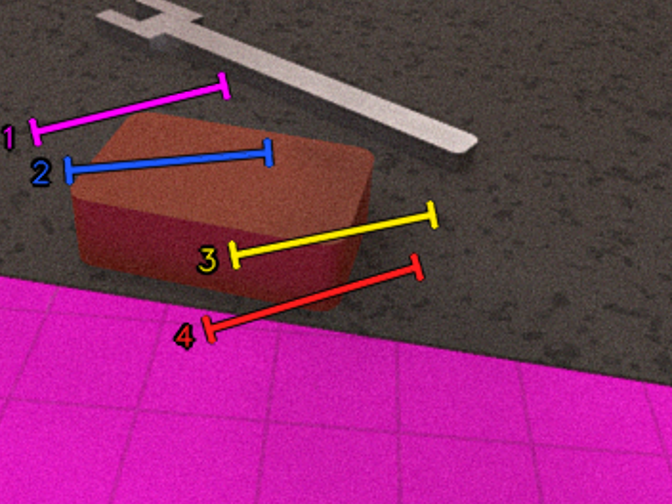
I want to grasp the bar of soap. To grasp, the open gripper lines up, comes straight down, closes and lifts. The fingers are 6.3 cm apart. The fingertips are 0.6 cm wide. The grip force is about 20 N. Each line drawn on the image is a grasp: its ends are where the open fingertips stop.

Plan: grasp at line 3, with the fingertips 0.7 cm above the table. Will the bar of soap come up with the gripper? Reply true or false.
false
